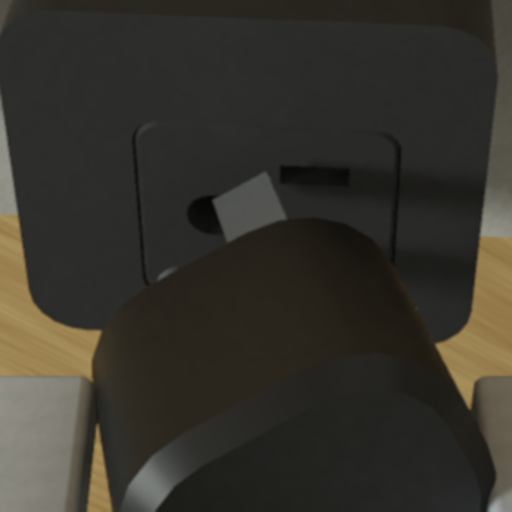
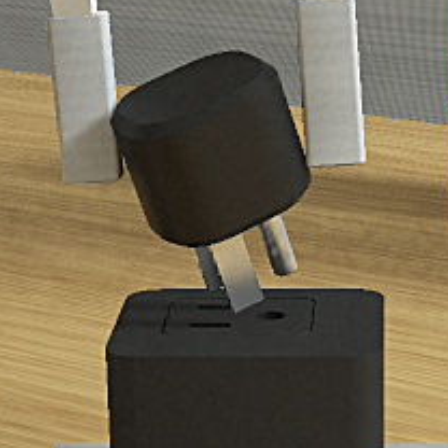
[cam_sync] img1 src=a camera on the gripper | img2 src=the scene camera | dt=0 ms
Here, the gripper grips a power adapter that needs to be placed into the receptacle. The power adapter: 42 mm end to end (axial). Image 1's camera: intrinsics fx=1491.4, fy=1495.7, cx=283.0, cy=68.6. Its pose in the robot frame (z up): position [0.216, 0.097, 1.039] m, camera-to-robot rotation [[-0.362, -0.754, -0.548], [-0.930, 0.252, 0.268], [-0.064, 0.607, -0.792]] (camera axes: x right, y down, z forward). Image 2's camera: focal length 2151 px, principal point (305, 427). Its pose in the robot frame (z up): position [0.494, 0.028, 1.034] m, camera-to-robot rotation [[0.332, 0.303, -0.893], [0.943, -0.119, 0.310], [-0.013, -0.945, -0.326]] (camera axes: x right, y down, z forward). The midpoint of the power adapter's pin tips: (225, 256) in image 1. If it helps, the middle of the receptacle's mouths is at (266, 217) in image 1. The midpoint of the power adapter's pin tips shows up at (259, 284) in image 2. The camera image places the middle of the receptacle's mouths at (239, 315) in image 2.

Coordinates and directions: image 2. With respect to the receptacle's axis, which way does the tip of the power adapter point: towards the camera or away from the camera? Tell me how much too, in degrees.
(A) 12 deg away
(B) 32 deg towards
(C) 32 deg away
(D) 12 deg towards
A

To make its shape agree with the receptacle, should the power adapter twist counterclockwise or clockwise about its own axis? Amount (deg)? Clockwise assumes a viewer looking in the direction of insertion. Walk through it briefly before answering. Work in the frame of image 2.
Across its tip, its midline runs from (221, 302) to (296, 266)
Matched to the receptacle, that would run from (218, 295) to (300, 273)
So it's rolled about 25° counterclockwise
Final answer: 25 deg clockwise

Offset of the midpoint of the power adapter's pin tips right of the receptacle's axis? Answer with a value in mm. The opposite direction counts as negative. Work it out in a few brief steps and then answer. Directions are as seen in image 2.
Tip at (259, 284), receptacle at (239, 315)
Gap along the axis ≈ 6.2 mm
Pushed straight in, it lands at (260, 315)
Its miss has a component of 20.4 px right
Scale that way ≈ 5.21 px/mm
Offset = 20.4 / 5.21 = 3.9 mm
Final answer: +3.9

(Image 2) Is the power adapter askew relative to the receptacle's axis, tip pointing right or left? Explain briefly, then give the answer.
Tip at (259, 284)
30 mm back along its center line: (210, 145)
If it were straight, that would be at (256, 128)
The difference has a component of 45.9 px left
At about 5.4 px/mm, that's 45.9 / 5.4 = 8.5 mm
Its back end leans asin(8.5 / 30) = 16° that way, so its tip points right
Final answer: Right
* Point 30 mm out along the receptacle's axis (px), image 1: (243, 438)
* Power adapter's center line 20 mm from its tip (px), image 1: (263, 367)
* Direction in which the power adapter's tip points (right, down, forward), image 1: [-0.21, -0.41, 0.89]
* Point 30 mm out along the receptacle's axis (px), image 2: (236, 161)
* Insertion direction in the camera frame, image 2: [0.01, 0.95, 0.33]
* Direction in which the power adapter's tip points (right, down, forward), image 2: [0.29, 0.82, 0.50]
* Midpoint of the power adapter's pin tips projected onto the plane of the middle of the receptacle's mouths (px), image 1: (231, 216)

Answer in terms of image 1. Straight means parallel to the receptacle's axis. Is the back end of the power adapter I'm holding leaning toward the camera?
Yes.

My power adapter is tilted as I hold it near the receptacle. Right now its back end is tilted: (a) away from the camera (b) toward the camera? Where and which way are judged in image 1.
b
